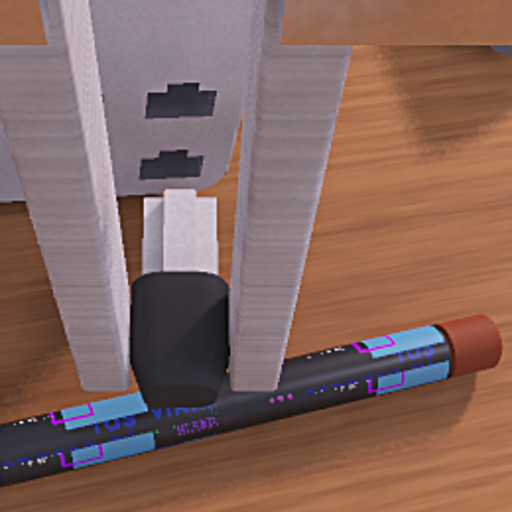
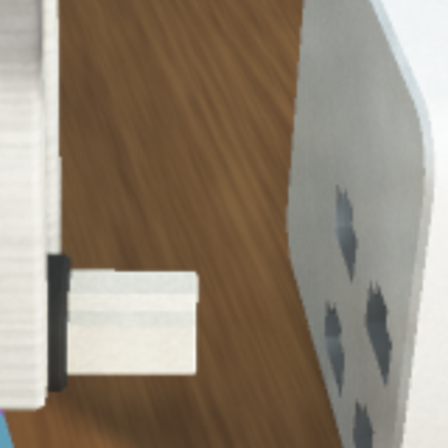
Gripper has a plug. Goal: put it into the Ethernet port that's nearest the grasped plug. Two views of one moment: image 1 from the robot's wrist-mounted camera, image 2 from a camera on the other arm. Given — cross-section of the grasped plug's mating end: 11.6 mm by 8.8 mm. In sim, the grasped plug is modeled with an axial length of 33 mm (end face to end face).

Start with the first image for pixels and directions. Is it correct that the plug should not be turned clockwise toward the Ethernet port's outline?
No
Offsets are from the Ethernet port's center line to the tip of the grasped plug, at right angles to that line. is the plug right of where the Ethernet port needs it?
no
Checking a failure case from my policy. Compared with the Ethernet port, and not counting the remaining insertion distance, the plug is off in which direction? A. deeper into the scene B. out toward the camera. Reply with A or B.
B
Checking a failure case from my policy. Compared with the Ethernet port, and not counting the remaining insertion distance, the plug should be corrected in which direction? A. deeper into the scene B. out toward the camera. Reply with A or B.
A
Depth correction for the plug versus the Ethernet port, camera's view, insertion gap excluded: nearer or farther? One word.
farther
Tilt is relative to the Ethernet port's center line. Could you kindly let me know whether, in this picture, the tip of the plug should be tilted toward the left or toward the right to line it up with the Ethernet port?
The tip should be tilted toward the left.
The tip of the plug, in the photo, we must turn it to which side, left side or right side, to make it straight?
left
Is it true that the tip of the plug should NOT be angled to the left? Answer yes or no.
no
